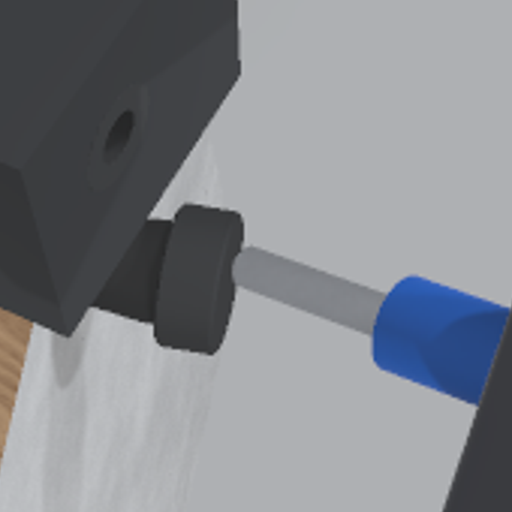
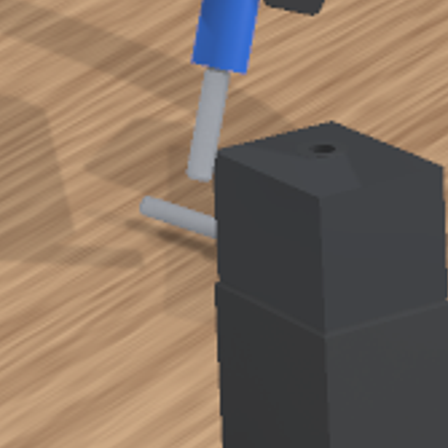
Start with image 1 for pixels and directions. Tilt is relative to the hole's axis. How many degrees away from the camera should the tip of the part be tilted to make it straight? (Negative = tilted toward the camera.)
-21°
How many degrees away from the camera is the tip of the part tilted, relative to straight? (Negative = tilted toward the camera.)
21°
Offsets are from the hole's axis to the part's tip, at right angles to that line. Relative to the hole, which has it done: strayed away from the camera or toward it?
away
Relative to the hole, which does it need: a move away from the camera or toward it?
toward
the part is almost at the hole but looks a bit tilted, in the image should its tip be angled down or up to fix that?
its tip should be angled up.
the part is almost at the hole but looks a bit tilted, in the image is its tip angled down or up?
its tip is angled down.
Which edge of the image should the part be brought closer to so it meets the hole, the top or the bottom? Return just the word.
top
